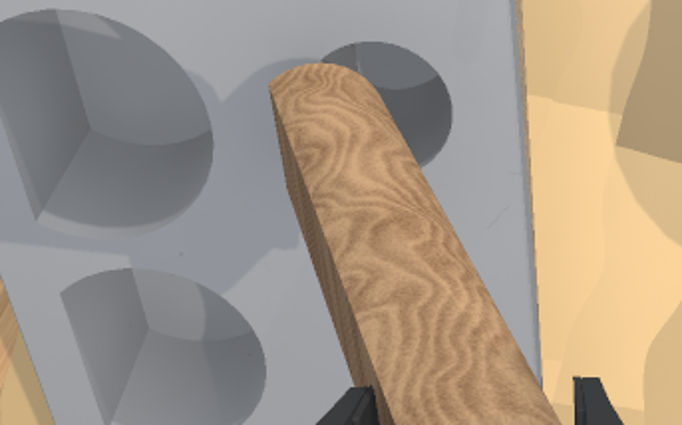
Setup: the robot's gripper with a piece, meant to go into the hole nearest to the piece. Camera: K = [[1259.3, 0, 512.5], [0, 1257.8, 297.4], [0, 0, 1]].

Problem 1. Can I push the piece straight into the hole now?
No. Swing the piece's tail end 16 degrees to the left and 7 degrees further from the camera, pivoting on its tip. Shift the piece 12 mm to the right and 4 mm nearer to the camera. Then slide it straight in.
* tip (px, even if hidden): x=317, y=128
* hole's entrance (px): x=376, y=112
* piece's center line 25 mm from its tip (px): x=338, y=178
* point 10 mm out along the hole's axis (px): x=372, y=133
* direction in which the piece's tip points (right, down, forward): [-0.30, -0.51, 0.81]
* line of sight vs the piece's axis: 25 degrees
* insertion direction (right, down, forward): [0.00, -0.58, 0.82]
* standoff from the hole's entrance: 7 mm
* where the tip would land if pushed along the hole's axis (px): x=321, y=113
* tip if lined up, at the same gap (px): x=373, y=127
